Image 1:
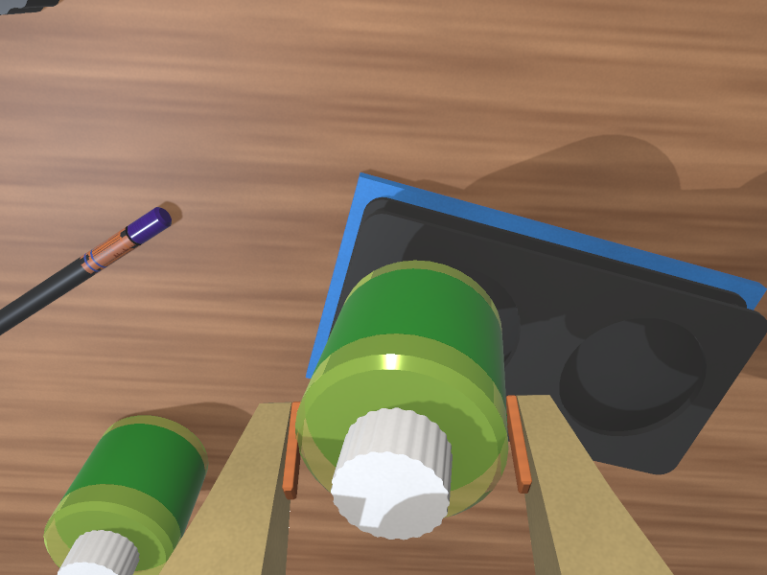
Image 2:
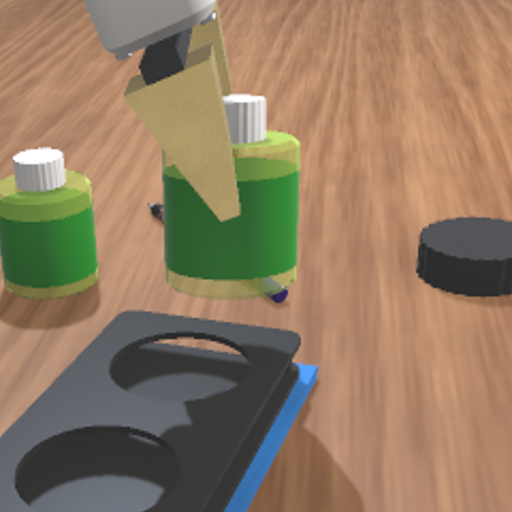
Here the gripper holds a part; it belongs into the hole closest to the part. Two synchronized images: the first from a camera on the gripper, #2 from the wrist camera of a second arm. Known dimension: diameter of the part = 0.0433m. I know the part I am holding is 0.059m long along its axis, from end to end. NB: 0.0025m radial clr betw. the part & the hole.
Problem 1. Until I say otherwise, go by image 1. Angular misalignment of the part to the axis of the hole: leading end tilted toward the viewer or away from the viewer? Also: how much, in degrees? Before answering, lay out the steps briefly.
Leading end at (420, 330)
50 mm back along its center line: (395, 463)
If it were straight, that would be at (432, 465)
The difference has a component of 4.4 px toward the viewer
At about 3.91 px/mm, that's 4.4 / 3.91 = 1.1 mm
Its back end leans asin(1.1 / 50) = 1° that way, so its leading end points away from the viewer
Final answer: 1 degree away

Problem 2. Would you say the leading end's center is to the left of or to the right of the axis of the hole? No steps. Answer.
left

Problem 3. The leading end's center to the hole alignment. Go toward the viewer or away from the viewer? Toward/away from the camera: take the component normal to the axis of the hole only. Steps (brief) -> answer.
Image 1: leading end at (420, 330), hole at (445, 334)
Image 2: leading end at (230, 282), hole at (179, 364)
Let g be the gap along the axis, d the offset away from image 1's camera, and s the offset to the right in image 1
s ≈ -7.1 mm
In image 1 it looks -1.9 mm out along the axis: 0.53 g + 0.85 d + 0.03 s = -1.9
In image 2 it looks 26.5 mm out along the axis: 0.87 g - 0.02 d - 0.48 s = 26.5
Solving: g = 26.1 mm, d = -18.3 mm
Final answer: away

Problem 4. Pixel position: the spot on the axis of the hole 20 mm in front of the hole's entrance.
(450, 370)

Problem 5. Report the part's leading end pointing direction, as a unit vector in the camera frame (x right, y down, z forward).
[0.15, -0.45, 0.88]

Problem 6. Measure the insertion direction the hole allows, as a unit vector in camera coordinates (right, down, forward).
[0.00, -0.45, 0.89]

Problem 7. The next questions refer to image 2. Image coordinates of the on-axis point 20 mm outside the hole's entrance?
(177, 311)

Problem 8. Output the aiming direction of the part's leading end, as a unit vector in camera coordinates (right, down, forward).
[0.04, 0.92, 0.39]

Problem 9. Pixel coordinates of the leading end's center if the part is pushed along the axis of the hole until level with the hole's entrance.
(231, 351)

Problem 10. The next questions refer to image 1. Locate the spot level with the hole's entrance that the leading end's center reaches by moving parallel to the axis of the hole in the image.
(416, 286)
